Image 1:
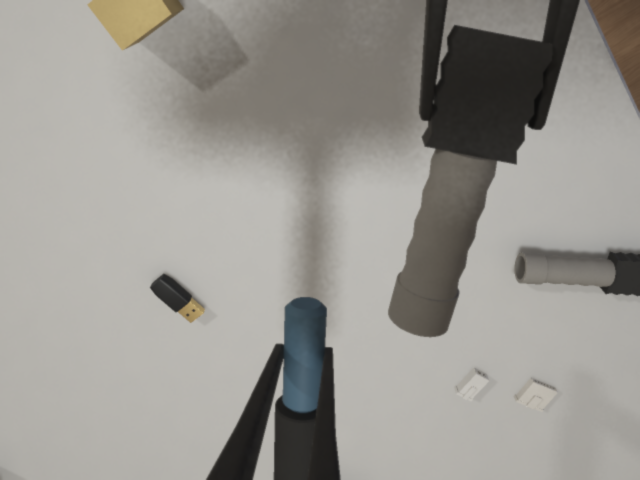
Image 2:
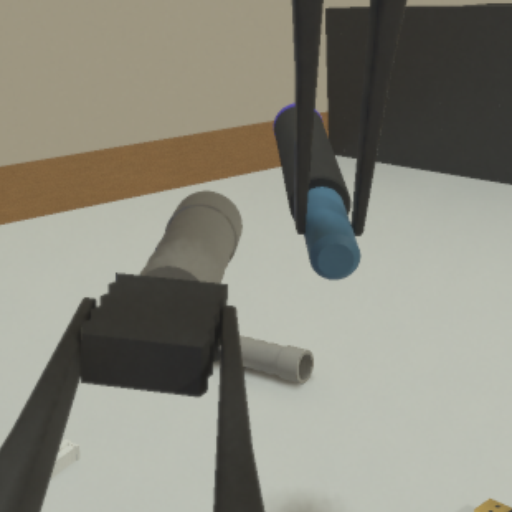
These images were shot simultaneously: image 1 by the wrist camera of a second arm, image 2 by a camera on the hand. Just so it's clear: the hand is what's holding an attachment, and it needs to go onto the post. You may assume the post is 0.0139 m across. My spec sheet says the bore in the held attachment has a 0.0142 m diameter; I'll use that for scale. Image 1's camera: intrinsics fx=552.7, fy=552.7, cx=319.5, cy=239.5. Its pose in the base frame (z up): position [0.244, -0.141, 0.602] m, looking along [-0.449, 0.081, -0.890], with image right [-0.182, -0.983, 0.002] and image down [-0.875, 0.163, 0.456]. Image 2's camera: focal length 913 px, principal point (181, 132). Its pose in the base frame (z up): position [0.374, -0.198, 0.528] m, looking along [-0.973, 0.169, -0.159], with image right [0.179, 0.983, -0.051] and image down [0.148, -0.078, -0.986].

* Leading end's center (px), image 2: (207, 224)
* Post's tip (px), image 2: (335, 260)
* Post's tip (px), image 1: (306, 303)
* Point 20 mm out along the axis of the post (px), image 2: (345, 296)
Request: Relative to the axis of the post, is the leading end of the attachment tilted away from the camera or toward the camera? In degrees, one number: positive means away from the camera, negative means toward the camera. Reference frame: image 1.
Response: +5
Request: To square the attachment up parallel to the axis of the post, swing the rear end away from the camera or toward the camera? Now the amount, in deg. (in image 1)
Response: Away, 5°
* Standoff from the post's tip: 2 mm
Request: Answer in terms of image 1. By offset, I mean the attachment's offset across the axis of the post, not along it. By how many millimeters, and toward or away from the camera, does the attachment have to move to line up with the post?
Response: 9 mm away from the camera.
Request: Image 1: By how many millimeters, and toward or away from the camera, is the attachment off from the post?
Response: 9 mm toward the camera.
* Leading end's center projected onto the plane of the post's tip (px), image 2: (207, 221)
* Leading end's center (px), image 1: (417, 319)
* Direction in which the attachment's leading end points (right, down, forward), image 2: [0.17, -0.21, 0.96]
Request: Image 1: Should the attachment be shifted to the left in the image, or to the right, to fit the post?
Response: It should be shifted to the left.
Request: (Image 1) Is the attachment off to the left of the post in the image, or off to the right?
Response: It's off to the right.
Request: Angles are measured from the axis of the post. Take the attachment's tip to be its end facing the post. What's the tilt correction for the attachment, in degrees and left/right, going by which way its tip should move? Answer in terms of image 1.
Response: 8° right
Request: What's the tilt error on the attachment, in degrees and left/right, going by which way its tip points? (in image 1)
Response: 8° left
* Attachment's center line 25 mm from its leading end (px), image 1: (439, 245)
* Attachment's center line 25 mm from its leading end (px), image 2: (192, 256)
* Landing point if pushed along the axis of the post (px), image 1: (417, 324)
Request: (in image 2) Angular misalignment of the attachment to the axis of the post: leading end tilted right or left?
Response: Right
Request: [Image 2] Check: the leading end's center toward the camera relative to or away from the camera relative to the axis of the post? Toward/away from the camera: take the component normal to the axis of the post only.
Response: Toward
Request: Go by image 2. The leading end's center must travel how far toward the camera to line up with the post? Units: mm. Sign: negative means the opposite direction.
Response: -16
